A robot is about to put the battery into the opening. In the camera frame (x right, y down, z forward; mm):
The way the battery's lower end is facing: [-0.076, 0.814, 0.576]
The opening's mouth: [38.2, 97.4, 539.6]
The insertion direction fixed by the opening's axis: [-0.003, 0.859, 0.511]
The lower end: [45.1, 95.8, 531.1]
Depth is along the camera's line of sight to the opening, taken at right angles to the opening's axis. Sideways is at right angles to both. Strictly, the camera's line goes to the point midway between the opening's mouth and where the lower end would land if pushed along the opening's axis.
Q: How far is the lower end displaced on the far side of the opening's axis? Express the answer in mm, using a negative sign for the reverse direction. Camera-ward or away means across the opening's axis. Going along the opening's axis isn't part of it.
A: -5.8
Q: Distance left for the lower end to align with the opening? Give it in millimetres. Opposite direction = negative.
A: 7.5
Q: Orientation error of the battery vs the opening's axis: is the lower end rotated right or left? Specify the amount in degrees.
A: left, 5°
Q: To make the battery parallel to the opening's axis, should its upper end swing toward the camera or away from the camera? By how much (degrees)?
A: away, 4°
